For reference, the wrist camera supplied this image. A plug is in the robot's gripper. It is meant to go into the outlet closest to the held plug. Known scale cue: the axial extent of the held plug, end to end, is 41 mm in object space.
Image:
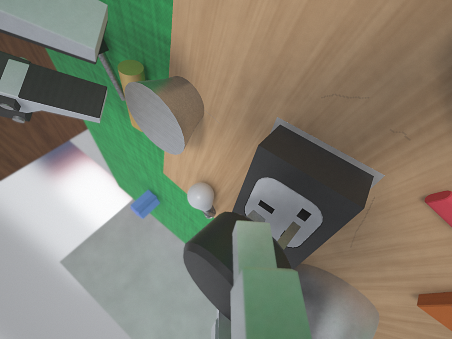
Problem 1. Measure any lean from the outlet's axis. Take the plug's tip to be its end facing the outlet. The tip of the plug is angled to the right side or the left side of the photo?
It is angled to the right side.
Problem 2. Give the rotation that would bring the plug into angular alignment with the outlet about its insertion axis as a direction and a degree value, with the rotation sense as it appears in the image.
clockwise 3 deg
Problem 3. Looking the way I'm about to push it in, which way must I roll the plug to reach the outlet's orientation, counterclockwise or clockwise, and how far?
Clockwise, 3°.
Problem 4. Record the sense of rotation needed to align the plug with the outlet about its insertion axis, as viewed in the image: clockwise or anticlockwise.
clockwise
